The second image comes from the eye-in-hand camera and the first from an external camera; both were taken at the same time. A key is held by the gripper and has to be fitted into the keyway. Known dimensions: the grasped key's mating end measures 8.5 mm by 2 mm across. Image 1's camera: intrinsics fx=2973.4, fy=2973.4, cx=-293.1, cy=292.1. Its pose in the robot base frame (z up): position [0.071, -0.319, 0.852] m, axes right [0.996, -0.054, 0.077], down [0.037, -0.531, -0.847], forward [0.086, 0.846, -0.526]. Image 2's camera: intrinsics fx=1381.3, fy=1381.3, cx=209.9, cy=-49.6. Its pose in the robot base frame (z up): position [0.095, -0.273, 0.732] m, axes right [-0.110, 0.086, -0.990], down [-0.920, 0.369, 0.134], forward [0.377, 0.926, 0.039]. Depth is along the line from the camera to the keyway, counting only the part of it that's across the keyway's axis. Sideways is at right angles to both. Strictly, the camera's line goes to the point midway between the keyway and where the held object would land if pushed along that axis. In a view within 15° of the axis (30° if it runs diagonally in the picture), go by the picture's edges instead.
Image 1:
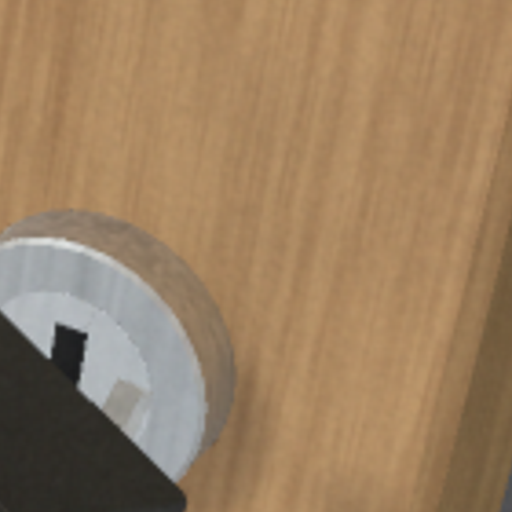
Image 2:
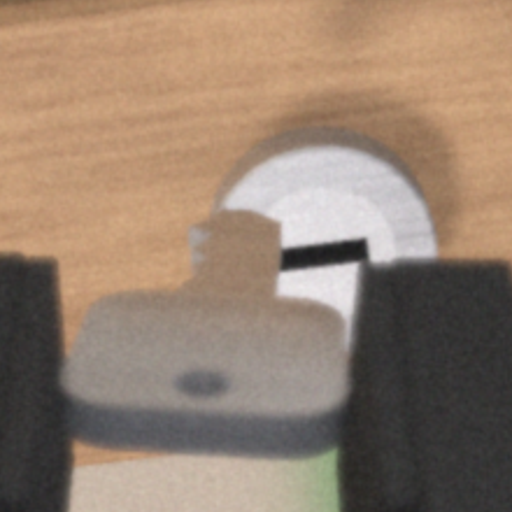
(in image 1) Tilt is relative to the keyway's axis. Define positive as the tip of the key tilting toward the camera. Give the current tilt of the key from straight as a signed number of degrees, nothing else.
-6.0
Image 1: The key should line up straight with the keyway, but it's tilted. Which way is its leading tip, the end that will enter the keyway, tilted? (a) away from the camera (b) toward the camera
a
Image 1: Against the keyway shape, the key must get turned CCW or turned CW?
CCW
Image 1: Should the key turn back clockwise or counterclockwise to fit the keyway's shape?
counterclockwise
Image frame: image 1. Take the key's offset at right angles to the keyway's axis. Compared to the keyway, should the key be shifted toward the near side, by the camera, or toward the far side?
Toward the far side, 11.4 mm.
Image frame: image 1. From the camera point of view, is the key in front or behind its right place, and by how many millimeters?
In front, 11.4 mm
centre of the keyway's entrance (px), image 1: (63, 378)
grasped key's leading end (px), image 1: (135, 401)
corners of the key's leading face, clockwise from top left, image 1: (128, 380), (153, 392), (142, 421), (117, 409)
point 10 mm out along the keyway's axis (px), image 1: (1, 437)
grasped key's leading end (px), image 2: (236, 219)
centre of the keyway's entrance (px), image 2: (323, 254)
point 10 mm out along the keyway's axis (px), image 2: (330, 303)
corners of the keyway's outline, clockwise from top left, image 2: (275, 248), (367, 236), (370, 261), (279, 272)
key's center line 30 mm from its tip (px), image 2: (209, 365)
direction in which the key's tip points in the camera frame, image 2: [0.08, -0.15, 0.99]
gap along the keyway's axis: 10.3 mm
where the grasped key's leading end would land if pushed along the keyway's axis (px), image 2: (235, 174)
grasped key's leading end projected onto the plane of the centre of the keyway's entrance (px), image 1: (196, 339)
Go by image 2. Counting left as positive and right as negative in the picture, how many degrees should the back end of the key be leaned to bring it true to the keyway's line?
-3.8°
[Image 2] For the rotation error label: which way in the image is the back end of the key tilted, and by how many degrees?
Left, 3.8°
